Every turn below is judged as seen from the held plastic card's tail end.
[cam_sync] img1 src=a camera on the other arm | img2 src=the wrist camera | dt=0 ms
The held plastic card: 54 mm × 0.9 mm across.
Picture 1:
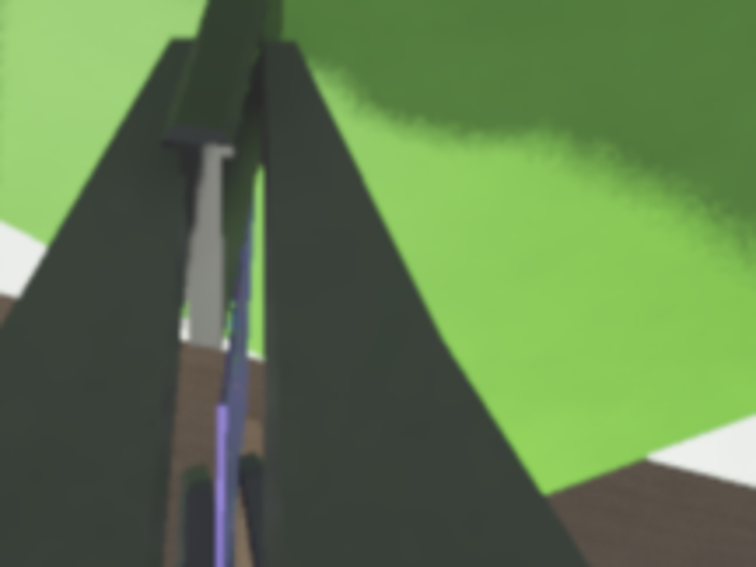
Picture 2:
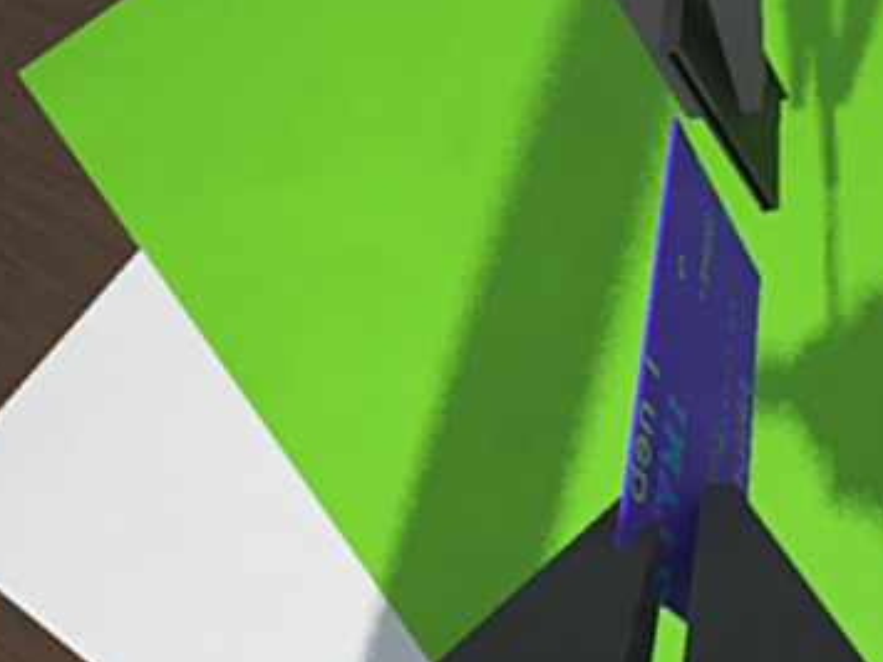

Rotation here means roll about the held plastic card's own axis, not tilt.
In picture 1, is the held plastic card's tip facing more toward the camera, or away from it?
Toward

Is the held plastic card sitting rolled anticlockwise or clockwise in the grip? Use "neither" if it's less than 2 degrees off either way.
Anticlockwise

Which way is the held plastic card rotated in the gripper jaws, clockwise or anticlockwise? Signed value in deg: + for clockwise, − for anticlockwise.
-19

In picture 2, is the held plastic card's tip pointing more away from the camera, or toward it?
Away
